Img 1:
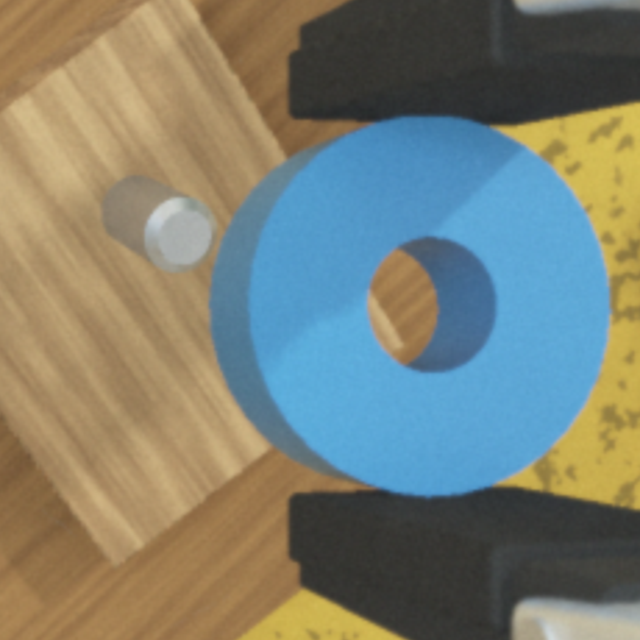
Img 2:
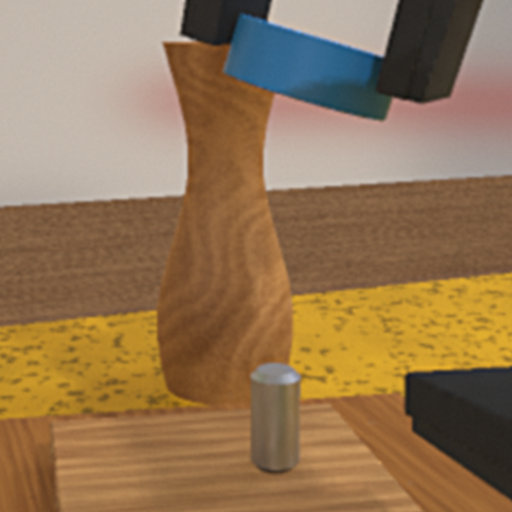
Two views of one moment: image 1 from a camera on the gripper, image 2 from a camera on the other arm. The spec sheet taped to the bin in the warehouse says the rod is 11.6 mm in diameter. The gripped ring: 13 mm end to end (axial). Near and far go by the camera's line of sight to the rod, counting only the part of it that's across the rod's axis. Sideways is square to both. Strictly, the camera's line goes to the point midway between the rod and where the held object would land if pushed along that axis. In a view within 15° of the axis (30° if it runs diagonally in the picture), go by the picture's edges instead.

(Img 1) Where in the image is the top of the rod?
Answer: [184, 237]

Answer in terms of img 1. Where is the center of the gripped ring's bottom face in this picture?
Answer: [378, 308]

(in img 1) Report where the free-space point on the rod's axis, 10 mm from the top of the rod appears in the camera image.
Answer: [210, 251]

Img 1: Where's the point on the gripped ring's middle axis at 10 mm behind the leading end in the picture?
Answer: [418, 305]

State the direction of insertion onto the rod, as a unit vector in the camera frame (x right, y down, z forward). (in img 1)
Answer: [-0.23, -0.24, 0.94]

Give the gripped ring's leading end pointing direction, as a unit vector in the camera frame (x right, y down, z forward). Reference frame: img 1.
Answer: [-0.14, 0.03, 0.99]

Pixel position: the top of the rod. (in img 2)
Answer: [275, 369]

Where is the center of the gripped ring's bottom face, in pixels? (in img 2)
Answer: [303, 95]

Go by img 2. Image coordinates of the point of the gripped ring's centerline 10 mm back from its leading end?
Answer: [317, 52]

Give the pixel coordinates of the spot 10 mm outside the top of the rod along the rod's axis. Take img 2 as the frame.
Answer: [276, 327]

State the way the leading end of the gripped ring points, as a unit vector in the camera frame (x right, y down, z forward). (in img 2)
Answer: [-0.28, 0.95, 0.16]

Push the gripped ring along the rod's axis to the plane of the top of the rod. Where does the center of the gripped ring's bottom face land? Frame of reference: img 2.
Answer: [299, 368]

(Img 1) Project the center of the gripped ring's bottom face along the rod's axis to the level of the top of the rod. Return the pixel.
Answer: [169, 204]

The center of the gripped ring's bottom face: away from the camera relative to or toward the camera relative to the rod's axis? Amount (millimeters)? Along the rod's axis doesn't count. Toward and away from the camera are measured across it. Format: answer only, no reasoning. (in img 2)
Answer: Away, 0.8 mm

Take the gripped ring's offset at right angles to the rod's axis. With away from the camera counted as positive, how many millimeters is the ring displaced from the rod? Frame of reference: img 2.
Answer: 0.8 mm

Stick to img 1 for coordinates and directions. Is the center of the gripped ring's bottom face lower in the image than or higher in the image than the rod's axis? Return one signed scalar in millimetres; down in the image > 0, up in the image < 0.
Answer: -3.3

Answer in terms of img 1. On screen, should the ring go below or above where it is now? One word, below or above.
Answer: below

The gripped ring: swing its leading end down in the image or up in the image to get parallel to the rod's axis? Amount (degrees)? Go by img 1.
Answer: Up, 12°

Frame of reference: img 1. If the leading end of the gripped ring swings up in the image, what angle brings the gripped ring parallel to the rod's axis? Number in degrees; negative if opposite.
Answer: +12
